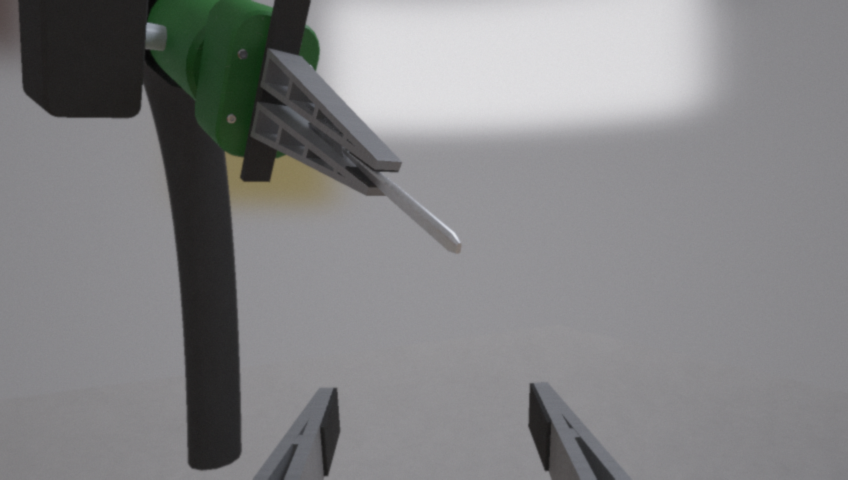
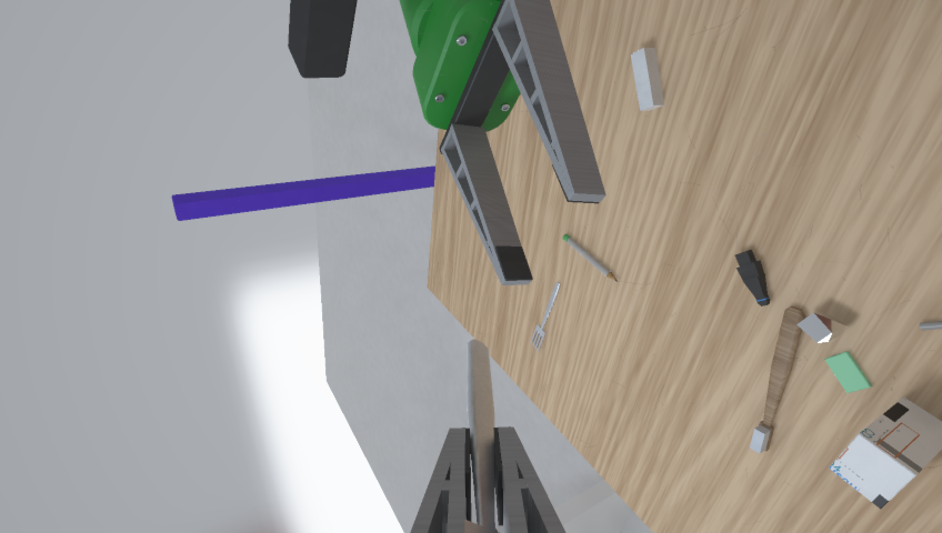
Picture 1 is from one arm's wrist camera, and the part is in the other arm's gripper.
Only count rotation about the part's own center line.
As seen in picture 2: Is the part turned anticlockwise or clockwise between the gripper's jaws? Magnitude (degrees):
Clockwise, 27 degrees
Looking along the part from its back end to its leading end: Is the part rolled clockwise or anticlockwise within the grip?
Clockwise
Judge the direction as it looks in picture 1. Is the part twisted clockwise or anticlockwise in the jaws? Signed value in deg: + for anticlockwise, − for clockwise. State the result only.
+27
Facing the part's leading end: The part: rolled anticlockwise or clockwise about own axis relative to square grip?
Anticlockwise
